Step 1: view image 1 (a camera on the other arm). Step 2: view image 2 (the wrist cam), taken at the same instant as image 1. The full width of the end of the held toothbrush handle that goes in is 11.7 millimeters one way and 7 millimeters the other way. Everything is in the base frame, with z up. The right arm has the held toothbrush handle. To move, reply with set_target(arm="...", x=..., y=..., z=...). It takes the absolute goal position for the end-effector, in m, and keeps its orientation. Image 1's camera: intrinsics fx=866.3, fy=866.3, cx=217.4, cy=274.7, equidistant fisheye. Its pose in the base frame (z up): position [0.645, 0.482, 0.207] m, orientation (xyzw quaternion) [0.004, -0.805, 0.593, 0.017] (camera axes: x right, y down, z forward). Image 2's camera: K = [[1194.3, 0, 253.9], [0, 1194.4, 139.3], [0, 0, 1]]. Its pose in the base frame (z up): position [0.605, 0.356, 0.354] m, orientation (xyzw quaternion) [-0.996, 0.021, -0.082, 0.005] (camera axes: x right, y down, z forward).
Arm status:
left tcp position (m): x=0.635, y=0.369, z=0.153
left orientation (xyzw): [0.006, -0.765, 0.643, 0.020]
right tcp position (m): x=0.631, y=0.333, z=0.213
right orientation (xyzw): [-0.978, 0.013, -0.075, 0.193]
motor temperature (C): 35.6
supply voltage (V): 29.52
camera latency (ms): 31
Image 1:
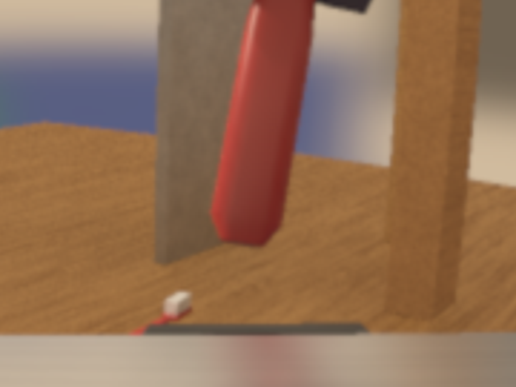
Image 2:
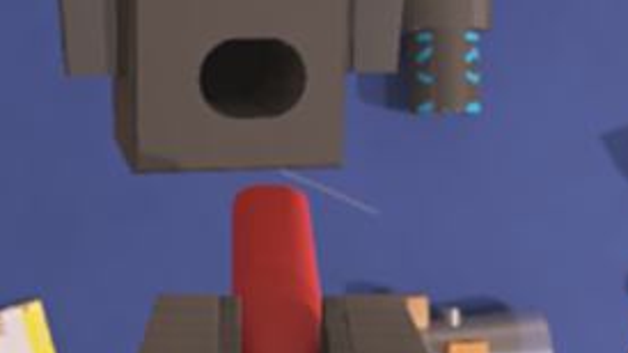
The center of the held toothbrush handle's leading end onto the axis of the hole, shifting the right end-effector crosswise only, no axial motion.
set_target(arm="right", x=0.631, y=0.350, z=0.216)
